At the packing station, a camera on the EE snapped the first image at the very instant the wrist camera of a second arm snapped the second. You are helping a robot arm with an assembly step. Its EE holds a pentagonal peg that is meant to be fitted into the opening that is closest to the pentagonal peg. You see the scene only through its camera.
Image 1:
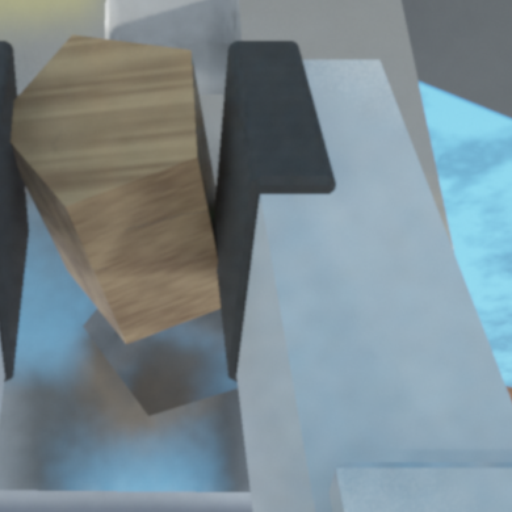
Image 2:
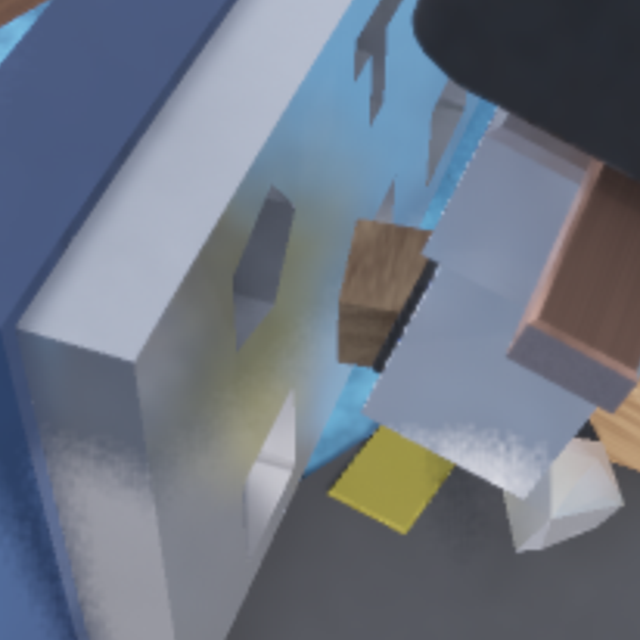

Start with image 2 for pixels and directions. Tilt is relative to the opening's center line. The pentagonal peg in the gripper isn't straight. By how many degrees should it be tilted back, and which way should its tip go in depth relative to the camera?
5°, tip away from the camera

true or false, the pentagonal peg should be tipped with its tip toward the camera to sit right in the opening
false

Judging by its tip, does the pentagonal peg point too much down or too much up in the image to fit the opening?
down

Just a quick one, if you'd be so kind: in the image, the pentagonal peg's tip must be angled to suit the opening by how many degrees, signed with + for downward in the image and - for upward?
-6°

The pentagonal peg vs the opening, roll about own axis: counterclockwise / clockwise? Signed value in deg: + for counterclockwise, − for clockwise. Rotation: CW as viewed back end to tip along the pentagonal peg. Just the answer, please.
1

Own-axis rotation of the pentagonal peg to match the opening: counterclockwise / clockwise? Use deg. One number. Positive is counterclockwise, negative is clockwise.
-1

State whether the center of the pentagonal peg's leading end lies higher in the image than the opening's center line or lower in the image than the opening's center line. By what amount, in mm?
0.4 mm higher

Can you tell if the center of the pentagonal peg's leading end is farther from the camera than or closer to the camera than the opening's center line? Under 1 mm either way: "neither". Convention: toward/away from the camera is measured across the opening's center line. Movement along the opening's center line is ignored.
Farther

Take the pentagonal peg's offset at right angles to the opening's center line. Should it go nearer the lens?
Yes
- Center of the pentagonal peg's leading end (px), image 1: (152, 263)
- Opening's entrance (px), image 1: (178, 326)
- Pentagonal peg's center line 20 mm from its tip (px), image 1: (124, 177)
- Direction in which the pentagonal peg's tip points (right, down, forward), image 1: [0.18, 0.56, 0.81]
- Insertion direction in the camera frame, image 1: [0.04, 0.57, 0.82]
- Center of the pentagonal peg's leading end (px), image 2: (350, 286)
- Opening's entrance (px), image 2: (262, 265)
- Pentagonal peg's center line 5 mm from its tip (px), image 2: (386, 292)
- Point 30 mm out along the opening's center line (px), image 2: (470, 322)
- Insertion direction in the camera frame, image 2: [-0.94, -0.29, 0.20]
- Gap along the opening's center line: 11.8 mm
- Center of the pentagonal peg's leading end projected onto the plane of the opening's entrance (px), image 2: (271, 265)
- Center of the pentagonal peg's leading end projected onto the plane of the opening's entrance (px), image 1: (153, 304)

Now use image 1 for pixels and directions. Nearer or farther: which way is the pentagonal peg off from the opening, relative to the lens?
Farther

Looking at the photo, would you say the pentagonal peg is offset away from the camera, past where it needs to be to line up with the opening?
Yes

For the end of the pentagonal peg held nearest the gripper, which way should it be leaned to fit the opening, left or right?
right

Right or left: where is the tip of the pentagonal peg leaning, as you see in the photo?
right
